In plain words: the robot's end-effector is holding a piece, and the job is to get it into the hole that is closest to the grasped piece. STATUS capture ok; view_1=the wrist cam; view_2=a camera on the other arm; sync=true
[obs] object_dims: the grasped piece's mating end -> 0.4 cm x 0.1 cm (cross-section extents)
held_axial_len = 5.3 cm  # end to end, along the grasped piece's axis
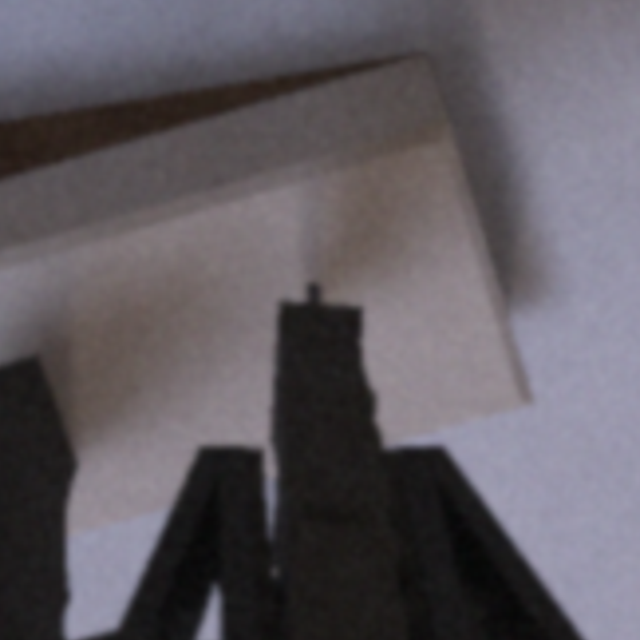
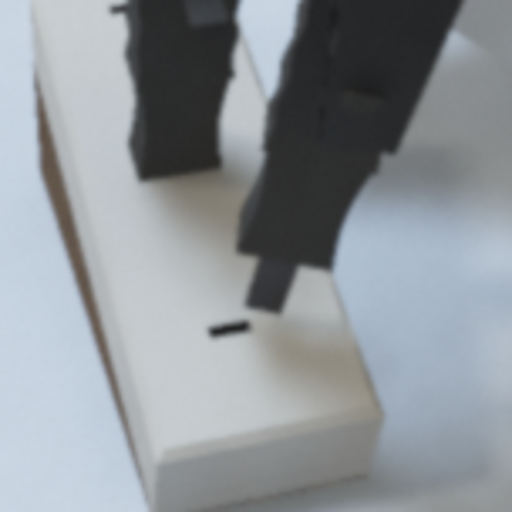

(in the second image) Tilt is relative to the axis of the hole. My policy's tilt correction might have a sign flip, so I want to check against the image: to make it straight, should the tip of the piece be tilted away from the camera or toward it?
The tip should be tilted away from the camera.
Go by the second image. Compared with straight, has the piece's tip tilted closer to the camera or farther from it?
Closer to the camera.
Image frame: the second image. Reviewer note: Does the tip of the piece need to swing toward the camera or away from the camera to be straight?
The tip needs to swing 3° away from the camera.
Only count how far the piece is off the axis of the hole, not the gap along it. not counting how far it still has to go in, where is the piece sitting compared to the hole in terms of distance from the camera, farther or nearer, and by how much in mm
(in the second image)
farther, 2 mm
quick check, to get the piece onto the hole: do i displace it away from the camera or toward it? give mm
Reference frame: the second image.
toward the camera, 2 mm
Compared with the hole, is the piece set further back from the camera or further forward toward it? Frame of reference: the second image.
Further back
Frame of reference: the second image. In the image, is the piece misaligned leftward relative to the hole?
No
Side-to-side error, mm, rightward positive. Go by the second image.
3 mm
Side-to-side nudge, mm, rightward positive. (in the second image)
-3 mm
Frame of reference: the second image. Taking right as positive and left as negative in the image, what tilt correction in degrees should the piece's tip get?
7°
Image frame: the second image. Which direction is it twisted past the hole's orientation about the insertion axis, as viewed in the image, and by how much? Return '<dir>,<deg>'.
clockwise,21
